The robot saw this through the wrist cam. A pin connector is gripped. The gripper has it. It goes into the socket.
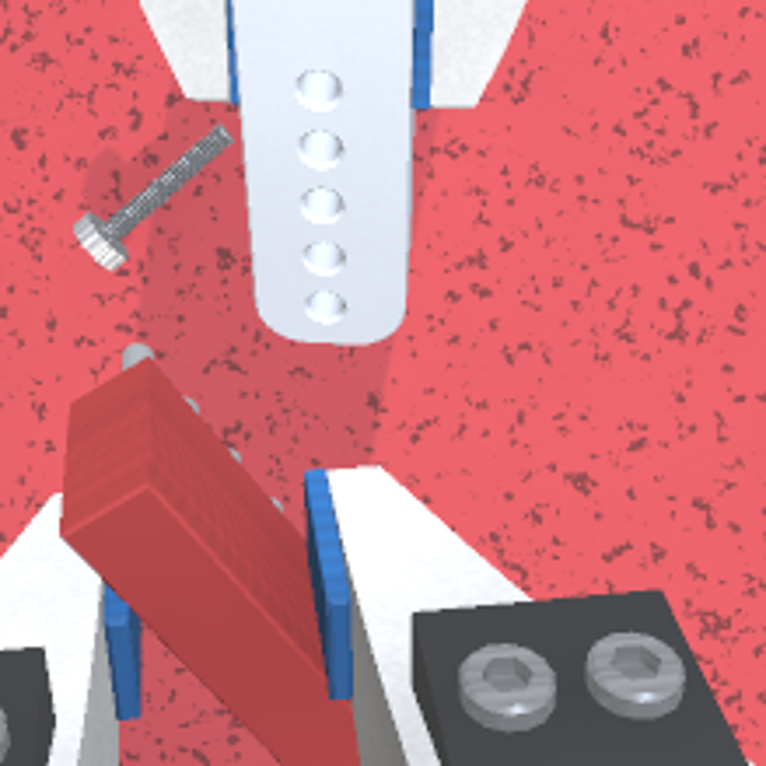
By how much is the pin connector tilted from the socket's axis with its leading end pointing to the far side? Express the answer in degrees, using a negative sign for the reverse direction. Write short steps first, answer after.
If it were straight, the pin connector would be seen about 50° from end-on
It's seen about 36° from end-on
Its rear end leans 50 - 36 = 14° to the near side, so its leading end points to the far side
Final answer: +14
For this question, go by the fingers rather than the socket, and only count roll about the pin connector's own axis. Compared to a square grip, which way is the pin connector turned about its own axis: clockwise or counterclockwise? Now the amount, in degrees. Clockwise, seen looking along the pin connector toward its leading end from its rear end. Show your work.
Across its leading end, its midline runs from (214, 467) to (238, 453)
Square in the fingers, that would run from (212, 461) to (241, 459)
So it's rolled about 31° counterclockwise
Final answer: counterclockwise, 31 degrees
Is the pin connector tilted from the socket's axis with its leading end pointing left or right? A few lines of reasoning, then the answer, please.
Leading end at (226, 460)
20 mm back along its center line: (238, 589)
If it were straight, that would be at (194, 621)
The difference has a component of 37.3 px right
At about 10.66 px/mm, that's 37.3 / 10.66 = 3.5 mm
Its rear end leans asin(3.5 / 20) = 10° that way, so its leading end points left
Final answer: left
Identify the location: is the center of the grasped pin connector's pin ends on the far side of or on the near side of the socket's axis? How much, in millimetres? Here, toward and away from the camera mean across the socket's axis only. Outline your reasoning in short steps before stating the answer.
Leading end at (226, 460), socket at (322, 206)
Gap along the axis ≈ 29.4 mm
Pushed straight in, it lands at (262, 277)
Its miss has a component of 80.6 px to the far side
Scale that way ≈ 6.37 px/mm
Offset = 80.6 / 6.37 = 12.7 mm
Final answer: far side, 12.7 mm
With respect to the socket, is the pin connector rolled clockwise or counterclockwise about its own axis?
counterclockwise
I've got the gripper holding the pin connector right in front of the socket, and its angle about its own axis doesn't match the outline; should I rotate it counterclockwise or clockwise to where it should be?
Rotate it 31° clockwise.
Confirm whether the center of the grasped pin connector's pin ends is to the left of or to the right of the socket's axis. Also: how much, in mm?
left, 5.5 mm
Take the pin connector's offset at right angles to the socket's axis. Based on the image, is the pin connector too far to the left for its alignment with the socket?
Yes
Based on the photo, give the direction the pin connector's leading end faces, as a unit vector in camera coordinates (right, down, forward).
[-0.08, -0.46, 0.88]
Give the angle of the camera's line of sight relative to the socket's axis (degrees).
39 degrees
